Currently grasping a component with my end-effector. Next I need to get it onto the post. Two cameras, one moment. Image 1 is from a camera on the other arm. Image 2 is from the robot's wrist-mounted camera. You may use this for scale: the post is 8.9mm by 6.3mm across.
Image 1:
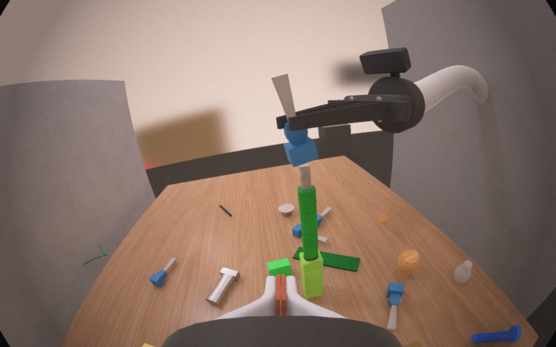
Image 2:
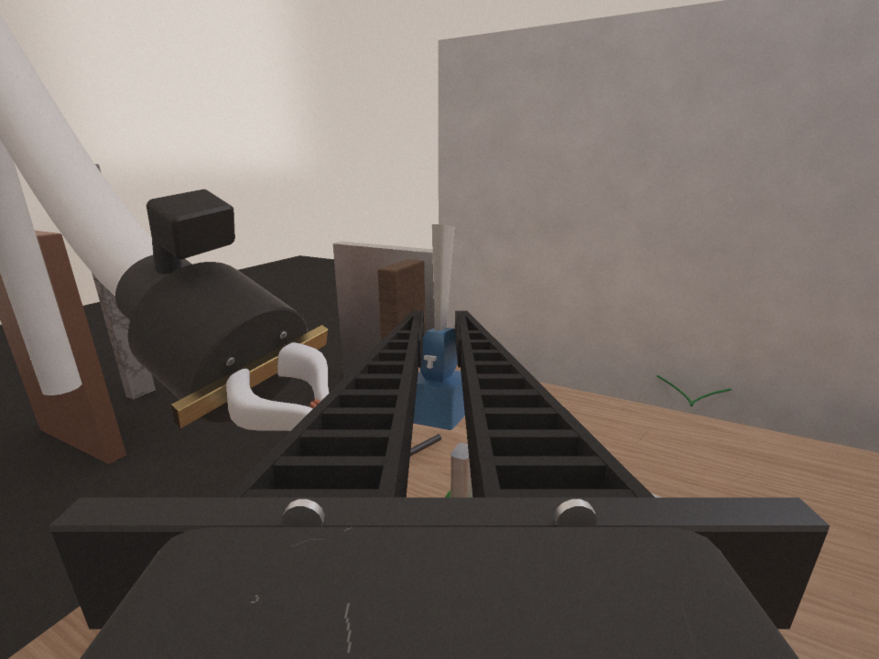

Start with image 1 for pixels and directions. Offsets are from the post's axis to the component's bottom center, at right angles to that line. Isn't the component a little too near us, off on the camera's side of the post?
Yes

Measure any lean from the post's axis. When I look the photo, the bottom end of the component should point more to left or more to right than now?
left

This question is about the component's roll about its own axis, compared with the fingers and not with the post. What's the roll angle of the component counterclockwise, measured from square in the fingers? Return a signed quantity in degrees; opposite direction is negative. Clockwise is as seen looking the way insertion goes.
-22

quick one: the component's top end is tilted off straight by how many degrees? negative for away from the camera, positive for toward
+5°

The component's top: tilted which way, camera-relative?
Toward the camera.

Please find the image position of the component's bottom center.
(303, 159)

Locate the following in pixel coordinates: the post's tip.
(304, 165)

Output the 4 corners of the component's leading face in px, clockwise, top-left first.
(287, 160), (310, 151), (319, 158), (294, 167)

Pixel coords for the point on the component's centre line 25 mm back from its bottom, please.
(294, 128)

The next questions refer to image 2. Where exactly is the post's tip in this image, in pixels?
(462, 450)

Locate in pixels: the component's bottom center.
(438, 415)

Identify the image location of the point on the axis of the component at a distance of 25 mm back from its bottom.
(440, 346)

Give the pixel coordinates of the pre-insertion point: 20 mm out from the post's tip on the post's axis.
(463, 399)

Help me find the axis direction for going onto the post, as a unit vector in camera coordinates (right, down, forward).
[0.00, 0.94, 0.34]

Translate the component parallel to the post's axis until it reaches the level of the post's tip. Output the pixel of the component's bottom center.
(438, 438)

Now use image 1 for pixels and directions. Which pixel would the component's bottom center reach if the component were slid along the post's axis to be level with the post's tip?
(304, 170)
